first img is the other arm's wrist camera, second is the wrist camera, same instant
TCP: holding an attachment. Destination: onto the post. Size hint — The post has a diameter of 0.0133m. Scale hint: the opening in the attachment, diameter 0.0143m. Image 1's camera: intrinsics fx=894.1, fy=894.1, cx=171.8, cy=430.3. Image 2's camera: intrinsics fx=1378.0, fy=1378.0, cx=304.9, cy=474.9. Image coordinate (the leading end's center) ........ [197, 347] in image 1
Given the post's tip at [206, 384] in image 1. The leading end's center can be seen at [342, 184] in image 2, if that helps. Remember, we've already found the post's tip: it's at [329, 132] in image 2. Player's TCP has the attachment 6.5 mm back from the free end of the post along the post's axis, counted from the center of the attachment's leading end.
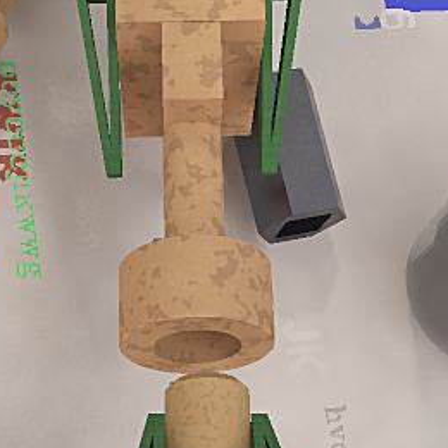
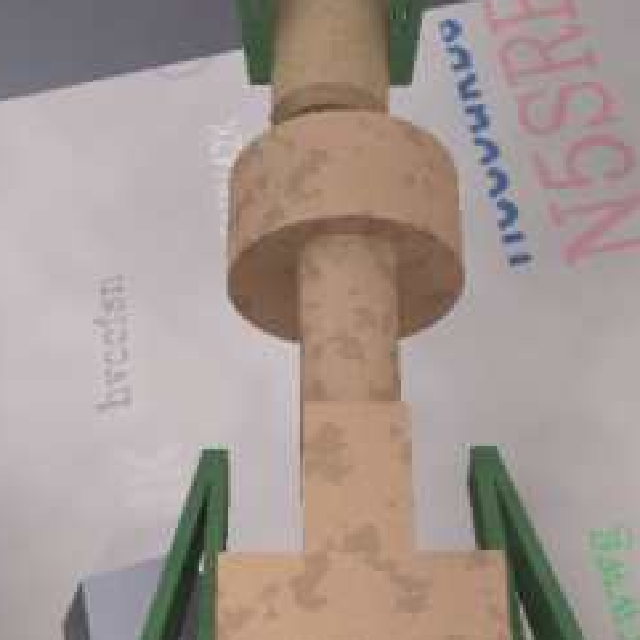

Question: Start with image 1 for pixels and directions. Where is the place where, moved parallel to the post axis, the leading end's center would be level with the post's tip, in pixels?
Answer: [197, 385]
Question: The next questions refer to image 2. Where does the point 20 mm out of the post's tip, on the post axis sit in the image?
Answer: [328, 288]
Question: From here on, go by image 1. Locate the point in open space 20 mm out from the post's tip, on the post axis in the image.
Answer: [205, 270]
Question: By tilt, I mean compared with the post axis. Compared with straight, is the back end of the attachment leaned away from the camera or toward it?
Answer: Toward the camera
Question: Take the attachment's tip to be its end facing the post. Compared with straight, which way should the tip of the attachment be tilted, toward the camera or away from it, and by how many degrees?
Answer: Toward the camera, 1.8°
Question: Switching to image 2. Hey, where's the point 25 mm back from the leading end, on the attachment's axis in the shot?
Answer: [348, 384]
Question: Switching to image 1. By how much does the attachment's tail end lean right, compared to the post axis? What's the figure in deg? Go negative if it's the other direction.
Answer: -1.1
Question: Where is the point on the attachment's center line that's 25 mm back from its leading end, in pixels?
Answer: [192, 208]
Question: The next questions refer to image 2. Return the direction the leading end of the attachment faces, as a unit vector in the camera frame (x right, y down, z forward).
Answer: [-0.01, -0.90, 0.43]
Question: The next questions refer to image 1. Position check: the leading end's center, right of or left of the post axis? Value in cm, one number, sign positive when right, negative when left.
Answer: -0.1
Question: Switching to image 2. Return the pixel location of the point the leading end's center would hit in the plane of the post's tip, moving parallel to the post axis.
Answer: [342, 136]
